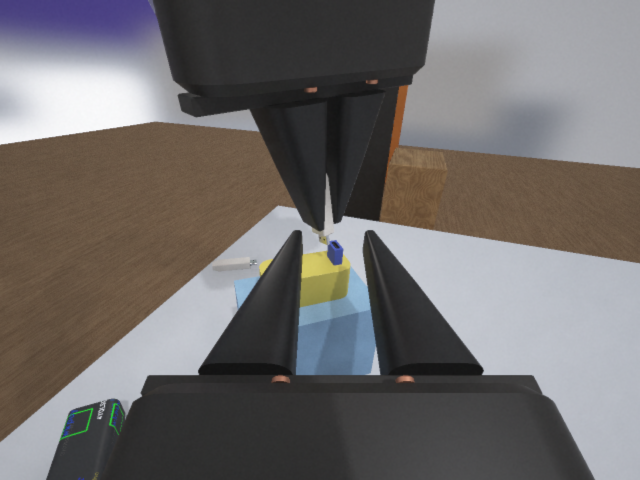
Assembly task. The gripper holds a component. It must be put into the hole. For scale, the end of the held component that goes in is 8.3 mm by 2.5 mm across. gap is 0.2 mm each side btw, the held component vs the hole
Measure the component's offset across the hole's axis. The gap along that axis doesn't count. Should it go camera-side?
No.
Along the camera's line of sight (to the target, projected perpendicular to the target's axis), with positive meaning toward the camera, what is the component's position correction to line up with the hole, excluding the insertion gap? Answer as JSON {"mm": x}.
{"mm": -3.0}
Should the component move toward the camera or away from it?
away
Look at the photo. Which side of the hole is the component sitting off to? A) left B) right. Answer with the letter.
A
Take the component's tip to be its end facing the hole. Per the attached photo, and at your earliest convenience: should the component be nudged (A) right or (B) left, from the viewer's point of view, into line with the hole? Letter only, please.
A
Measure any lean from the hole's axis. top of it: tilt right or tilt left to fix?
right
